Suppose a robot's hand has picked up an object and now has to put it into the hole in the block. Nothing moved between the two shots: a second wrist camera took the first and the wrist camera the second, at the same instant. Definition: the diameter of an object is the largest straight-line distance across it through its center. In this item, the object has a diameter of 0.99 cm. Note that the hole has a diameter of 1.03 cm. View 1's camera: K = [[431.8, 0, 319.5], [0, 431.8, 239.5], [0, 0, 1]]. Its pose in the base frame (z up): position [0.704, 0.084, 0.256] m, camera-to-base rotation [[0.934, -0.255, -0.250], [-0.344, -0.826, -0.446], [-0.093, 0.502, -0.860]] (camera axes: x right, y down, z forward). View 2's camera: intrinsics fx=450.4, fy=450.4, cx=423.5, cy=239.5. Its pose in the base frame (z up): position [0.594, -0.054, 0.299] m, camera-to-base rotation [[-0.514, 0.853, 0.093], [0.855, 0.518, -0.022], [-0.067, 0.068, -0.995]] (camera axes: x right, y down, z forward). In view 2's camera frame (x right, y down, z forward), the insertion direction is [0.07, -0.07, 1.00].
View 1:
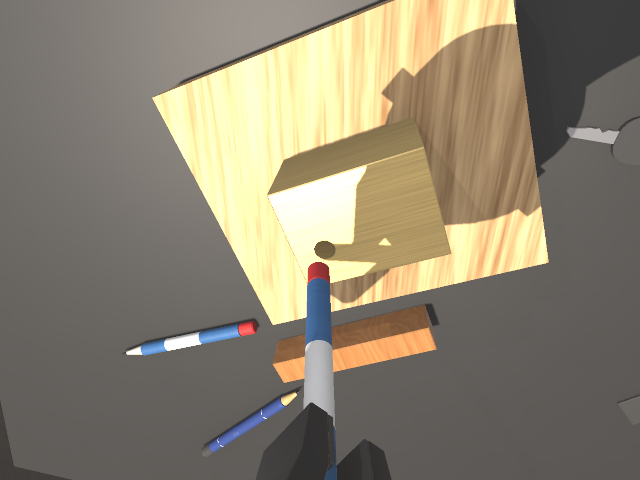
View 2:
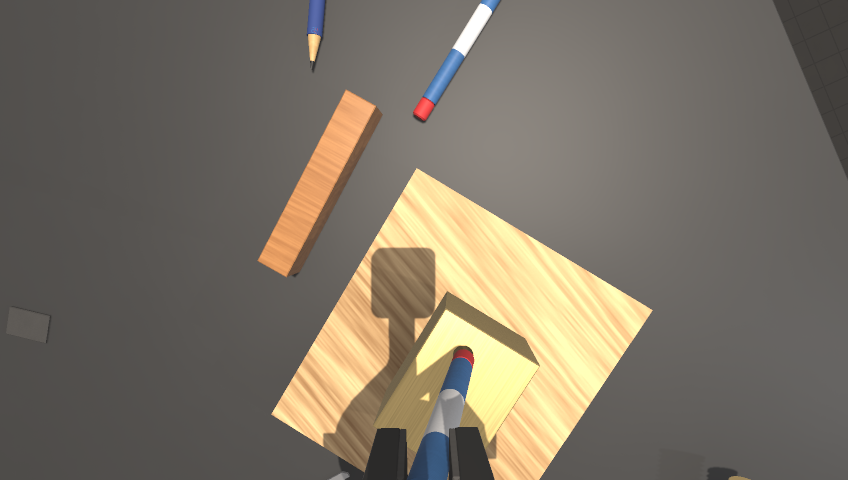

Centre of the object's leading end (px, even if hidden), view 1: (318, 269)
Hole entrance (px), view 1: (324, 249)
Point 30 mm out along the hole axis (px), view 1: (318, 287)
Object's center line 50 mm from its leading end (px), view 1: (318, 355)
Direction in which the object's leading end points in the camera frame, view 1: [0.00, -0.56, 0.83]
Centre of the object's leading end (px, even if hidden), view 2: (463, 359)
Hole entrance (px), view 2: (463, 355)
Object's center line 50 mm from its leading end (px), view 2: (449, 405)
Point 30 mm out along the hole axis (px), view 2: (464, 378)
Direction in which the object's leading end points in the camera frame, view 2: [0.19, -0.07, 0.98]
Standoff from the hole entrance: 13.4 mm
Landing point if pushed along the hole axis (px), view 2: (463, 350)
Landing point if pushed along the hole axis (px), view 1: (321, 253)
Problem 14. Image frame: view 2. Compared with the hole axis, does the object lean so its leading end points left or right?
Right
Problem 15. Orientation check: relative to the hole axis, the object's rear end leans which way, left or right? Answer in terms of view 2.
Left
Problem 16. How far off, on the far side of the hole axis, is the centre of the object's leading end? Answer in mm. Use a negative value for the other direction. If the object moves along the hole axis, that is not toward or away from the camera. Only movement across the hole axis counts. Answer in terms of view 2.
-2.8
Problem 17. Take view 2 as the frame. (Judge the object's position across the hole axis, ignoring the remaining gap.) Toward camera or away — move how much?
2.8 mm away from the camera.
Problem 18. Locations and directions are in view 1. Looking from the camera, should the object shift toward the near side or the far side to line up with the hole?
Near side
